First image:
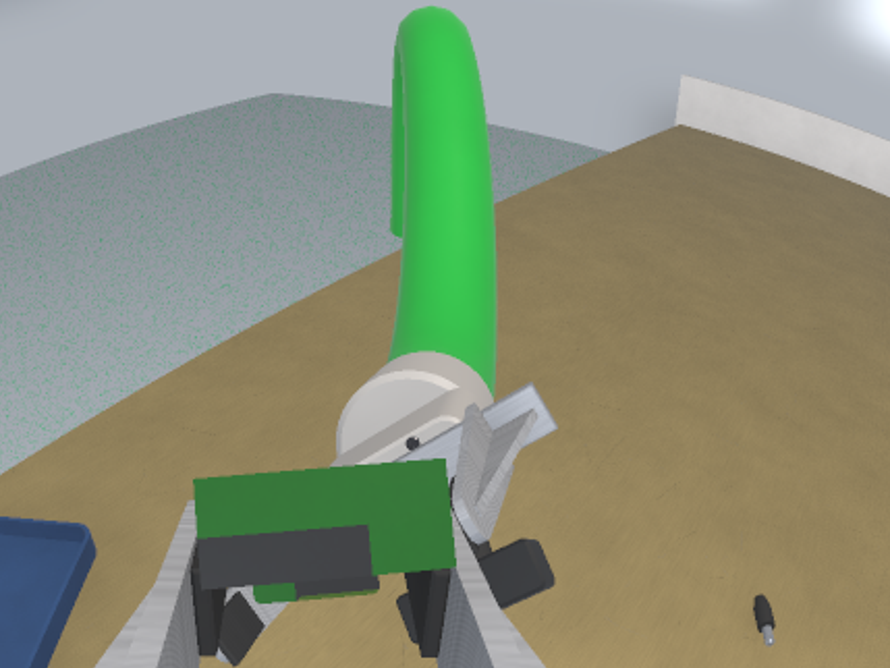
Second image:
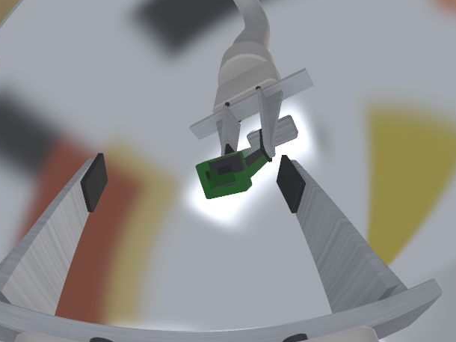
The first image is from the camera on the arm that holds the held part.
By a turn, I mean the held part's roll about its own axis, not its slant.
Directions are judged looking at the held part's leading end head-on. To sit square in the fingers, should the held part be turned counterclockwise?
Yes

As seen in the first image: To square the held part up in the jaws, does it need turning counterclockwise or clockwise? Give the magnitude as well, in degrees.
Clockwise, 5°

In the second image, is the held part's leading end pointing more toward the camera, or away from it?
Toward

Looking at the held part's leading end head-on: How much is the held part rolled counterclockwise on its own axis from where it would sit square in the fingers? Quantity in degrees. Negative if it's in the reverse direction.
-5

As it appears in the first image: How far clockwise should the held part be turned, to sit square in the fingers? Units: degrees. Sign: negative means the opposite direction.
5
